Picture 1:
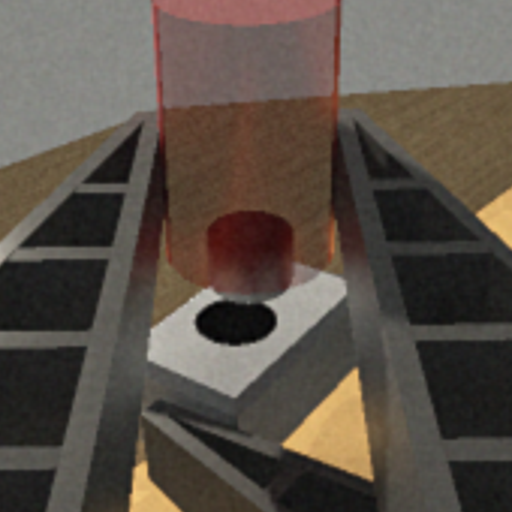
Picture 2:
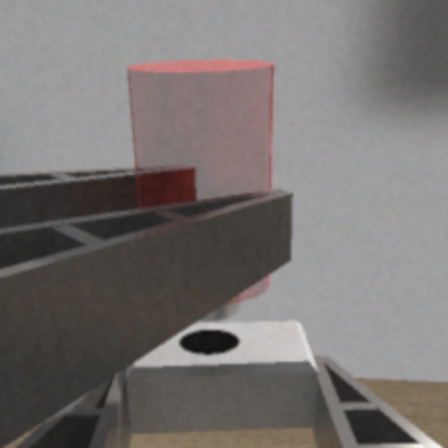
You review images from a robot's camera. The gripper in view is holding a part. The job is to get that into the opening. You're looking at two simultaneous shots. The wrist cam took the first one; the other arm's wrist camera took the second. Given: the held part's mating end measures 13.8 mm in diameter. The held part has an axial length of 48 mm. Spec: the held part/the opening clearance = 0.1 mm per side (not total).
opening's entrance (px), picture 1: (236, 320)
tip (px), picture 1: (250, 280)
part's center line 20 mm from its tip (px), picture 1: (249, 171)
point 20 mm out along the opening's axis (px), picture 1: (234, 217)
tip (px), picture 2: (208, 309)
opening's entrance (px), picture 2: (209, 341)
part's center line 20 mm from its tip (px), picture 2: (205, 218)
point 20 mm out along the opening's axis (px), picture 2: (206, 257)
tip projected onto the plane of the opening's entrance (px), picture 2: (209, 347)
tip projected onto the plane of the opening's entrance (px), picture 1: (251, 327)

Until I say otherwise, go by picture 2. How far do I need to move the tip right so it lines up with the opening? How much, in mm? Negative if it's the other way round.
0.0

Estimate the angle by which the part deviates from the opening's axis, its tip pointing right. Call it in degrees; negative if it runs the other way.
0

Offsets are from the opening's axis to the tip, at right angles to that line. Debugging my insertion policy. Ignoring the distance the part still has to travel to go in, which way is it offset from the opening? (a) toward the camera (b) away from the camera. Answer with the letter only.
a

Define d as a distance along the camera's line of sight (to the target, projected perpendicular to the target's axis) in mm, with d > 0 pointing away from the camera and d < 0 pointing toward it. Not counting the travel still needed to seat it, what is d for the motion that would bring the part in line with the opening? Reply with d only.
3.1

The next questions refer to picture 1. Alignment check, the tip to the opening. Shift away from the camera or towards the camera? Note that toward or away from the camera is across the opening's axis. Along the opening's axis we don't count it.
away

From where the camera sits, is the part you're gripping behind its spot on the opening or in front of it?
In front
